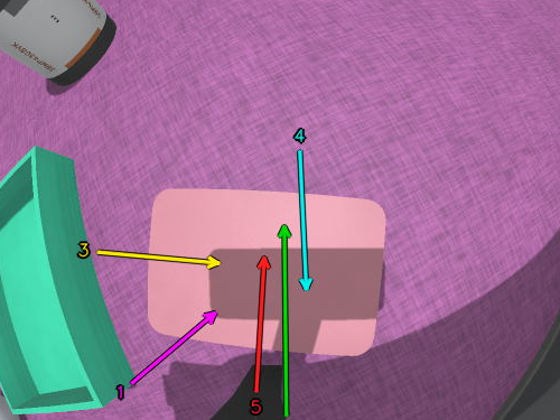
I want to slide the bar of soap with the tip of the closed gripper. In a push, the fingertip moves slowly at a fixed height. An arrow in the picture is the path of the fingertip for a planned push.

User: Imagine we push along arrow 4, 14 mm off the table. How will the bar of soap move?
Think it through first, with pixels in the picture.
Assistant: The push goes from (299, 151) to (306, 288).
In the picture, it goes mostly down.
The center of mass is at (262, 268).
The push's line passes right of the center of mass.
Pushing down, right of the center of mass, turns it clockwise.
Answer: It slides, and turns clockwise by about 30° (seen from above).
